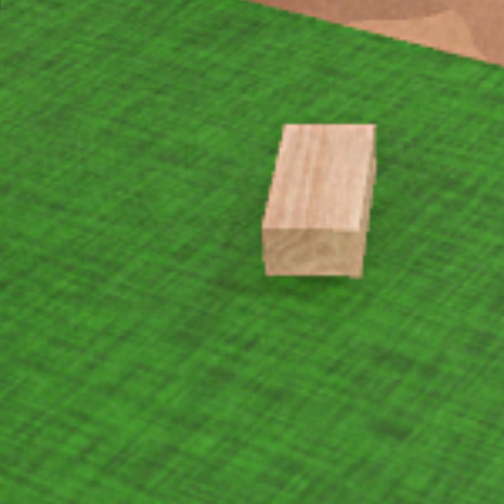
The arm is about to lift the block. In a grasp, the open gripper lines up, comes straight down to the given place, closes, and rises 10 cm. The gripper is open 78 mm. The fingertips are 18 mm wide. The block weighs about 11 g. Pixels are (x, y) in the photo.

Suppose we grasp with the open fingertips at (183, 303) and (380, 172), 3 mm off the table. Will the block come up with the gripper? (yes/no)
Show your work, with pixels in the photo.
Way in: a finger hits the block at (360, 126).
Answer: no
